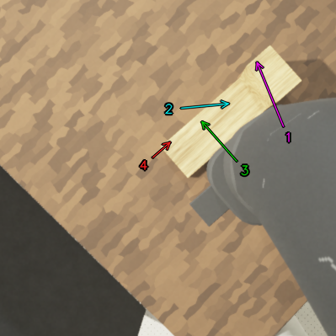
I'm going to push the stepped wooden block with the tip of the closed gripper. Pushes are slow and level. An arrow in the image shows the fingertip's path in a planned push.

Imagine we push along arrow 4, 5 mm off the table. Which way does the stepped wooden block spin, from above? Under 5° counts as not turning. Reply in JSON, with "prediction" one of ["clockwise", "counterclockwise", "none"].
{"prediction": "none"}
